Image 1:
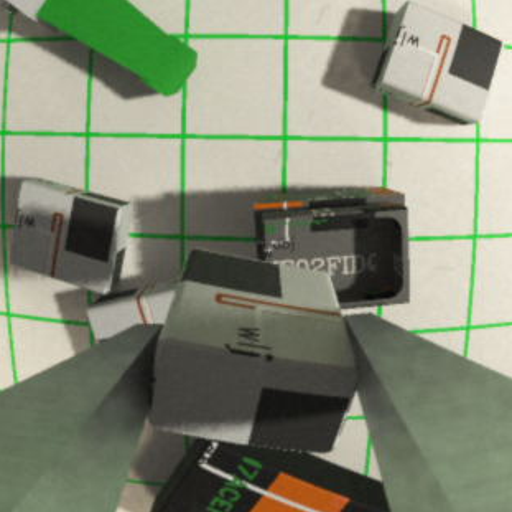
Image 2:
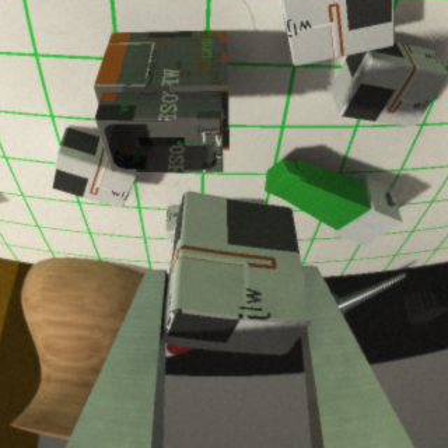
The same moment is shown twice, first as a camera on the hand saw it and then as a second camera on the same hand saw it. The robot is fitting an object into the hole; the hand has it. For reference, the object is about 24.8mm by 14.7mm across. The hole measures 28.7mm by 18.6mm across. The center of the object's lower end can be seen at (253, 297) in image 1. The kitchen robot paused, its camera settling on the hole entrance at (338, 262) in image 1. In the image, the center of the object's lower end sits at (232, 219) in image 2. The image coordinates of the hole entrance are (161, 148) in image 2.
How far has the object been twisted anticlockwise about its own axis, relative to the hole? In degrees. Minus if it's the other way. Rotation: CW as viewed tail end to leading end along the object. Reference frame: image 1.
-15
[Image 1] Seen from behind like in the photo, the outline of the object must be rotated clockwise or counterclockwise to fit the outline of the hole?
counterclockwise
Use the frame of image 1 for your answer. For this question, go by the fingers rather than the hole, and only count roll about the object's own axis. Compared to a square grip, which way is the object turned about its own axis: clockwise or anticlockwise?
clockwise
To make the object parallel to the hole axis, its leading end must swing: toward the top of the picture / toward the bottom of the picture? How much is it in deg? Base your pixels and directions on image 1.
down, 10°
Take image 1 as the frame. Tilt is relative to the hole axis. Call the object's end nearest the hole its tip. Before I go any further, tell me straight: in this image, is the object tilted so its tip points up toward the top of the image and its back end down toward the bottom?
Yes
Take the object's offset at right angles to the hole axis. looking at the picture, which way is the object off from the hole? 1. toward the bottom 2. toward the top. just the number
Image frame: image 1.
1
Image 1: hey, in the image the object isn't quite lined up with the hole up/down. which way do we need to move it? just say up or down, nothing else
up
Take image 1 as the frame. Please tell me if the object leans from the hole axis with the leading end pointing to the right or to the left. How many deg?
left, 1°
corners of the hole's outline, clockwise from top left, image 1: (270, 225), (401, 215), (403, 297), (275, 308)
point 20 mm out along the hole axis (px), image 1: (353, 286)
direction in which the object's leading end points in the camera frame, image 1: [-0.02, -0.14, 0.99]
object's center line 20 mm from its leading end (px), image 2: (233, 291)
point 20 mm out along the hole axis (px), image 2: (154, 211)
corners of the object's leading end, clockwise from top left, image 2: (186, 190), (291, 206), (272, 243), (175, 229)
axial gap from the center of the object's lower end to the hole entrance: 2.24 cm
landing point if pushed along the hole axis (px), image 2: (230, 147)
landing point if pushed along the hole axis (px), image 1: (256, 268)
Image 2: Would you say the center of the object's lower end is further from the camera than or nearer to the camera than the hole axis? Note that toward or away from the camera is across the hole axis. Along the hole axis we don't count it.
nearer
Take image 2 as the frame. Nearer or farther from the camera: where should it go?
farther
